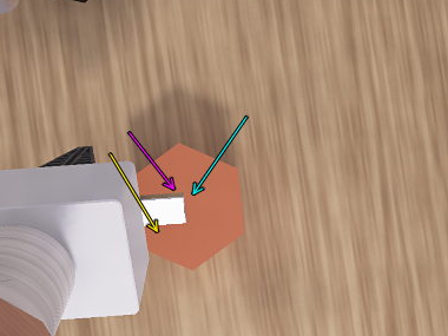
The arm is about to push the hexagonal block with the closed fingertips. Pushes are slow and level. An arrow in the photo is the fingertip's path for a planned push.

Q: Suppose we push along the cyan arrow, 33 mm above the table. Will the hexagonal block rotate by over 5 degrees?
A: No.
